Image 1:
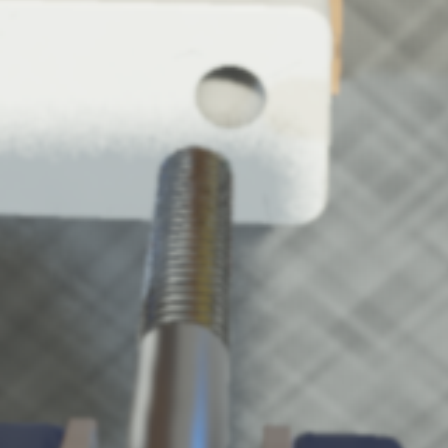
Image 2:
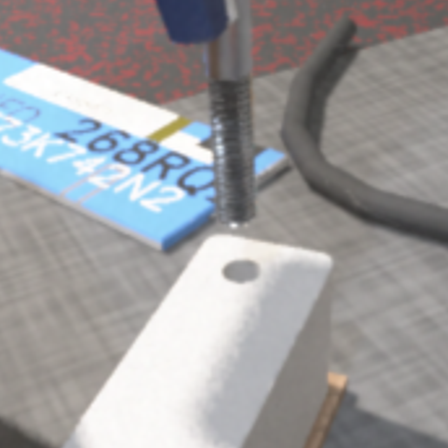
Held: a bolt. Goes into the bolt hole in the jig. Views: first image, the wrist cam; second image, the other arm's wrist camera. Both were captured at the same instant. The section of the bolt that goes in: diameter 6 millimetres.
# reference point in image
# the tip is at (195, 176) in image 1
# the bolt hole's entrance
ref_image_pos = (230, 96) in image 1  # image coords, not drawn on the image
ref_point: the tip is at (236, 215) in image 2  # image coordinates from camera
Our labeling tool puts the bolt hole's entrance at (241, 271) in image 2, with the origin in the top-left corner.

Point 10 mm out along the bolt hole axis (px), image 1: (225, 162)
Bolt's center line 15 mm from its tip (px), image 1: (186, 300)
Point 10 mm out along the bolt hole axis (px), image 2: (239, 214)
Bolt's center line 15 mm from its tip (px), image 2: (231, 115)
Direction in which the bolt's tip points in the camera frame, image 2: [0.06, 0.74, 0.66]
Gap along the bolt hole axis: 0.0113 m
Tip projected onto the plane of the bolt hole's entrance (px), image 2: (239, 280)
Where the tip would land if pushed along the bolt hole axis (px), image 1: (203, 101)
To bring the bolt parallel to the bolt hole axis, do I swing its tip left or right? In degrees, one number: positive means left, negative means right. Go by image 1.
-1
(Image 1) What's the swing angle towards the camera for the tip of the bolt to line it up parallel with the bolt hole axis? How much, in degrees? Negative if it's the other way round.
1
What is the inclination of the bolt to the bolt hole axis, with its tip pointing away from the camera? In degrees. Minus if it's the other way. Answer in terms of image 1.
1
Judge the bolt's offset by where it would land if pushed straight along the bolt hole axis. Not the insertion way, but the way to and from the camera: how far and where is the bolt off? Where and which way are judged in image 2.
2.3 mm too close to the camera
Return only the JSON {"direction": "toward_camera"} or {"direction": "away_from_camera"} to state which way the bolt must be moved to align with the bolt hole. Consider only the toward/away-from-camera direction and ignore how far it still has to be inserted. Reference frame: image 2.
{"direction": "away_from_camera"}
